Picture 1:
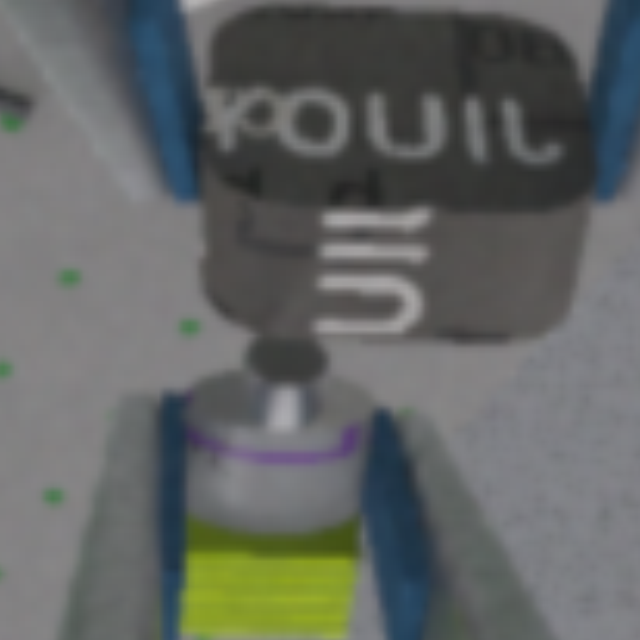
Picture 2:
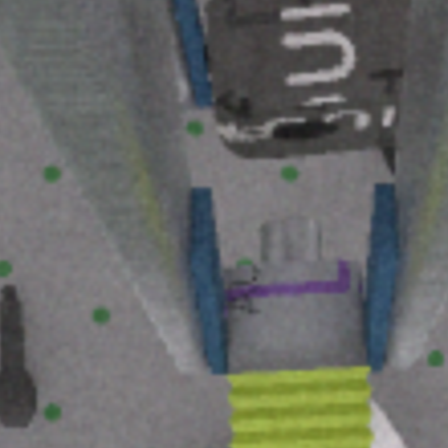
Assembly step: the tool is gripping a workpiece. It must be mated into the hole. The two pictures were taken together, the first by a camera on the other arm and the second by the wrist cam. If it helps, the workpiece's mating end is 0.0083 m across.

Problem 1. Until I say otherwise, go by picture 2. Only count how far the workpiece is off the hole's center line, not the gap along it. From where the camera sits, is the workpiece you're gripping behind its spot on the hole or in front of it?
In front

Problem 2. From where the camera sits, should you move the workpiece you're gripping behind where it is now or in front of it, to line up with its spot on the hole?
Behind

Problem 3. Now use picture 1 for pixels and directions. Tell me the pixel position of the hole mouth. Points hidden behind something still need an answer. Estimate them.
(330, 245)

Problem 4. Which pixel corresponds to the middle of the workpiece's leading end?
(287, 357)

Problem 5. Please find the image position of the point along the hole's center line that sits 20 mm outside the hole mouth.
(318, 399)

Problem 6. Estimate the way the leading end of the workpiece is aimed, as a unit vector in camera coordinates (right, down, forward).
[0.13, -0.76, -0.63]

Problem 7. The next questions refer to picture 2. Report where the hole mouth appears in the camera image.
(304, 130)

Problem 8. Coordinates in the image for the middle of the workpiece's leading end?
(289, 224)

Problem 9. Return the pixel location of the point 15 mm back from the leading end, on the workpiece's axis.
(295, 333)

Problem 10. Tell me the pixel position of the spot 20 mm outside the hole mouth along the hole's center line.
(319, 273)

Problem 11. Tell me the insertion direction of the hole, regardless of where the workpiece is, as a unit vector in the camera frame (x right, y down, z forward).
[-0.10, -0.99, 0.08]

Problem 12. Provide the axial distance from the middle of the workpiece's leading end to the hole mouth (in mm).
13

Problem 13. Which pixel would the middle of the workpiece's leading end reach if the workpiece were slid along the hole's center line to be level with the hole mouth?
(280, 130)

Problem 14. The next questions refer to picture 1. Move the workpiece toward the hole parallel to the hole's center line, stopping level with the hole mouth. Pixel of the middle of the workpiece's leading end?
(294, 254)

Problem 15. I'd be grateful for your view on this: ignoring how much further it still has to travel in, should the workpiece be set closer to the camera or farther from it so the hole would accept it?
farther

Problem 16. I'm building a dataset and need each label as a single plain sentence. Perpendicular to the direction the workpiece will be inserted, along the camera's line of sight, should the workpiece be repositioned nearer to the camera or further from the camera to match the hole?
It should be repositioned further from the camera.

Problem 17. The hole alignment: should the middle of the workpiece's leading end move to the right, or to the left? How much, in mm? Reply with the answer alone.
3 mm right

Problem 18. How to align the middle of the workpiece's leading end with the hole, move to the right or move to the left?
Right
